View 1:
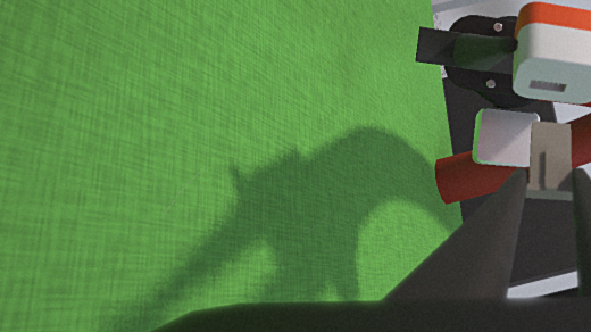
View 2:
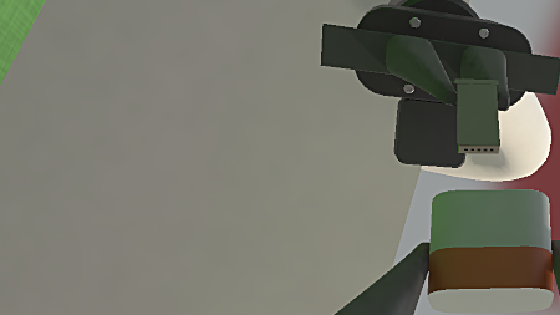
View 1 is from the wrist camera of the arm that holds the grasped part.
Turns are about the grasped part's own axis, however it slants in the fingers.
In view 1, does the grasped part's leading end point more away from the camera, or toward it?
Away
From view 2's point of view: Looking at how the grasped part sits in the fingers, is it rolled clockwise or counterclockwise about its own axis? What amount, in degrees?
Counterclockwise, 8.1°
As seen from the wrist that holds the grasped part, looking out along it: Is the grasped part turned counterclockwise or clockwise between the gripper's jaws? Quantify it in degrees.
Clockwise, 8.1°
